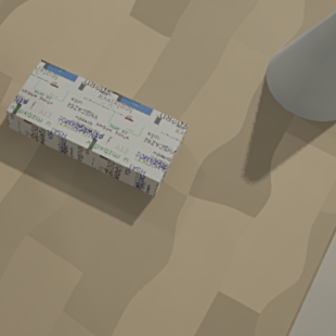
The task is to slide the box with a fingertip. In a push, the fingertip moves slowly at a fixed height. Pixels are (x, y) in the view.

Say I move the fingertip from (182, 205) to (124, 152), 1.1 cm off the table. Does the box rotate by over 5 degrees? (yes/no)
no
